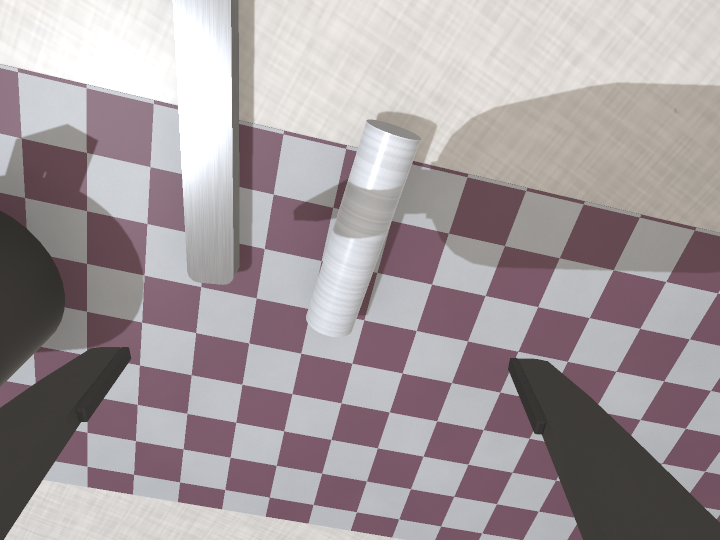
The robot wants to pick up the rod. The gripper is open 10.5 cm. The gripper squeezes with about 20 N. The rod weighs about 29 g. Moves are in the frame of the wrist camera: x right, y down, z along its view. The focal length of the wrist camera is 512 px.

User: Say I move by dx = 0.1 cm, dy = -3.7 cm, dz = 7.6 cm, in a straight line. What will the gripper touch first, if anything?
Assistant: The wrench

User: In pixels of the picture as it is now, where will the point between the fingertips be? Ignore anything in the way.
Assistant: [335, 240]

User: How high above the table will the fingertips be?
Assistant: 0.4 cm
